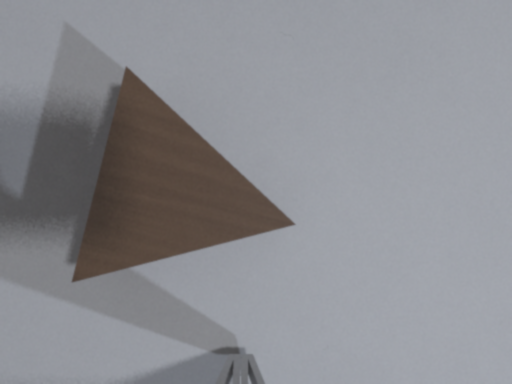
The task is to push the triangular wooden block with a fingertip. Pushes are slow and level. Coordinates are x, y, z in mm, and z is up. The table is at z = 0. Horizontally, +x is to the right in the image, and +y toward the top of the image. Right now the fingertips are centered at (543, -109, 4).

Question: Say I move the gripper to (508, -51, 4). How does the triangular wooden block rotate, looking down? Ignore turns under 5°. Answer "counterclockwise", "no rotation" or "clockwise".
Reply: clockwise
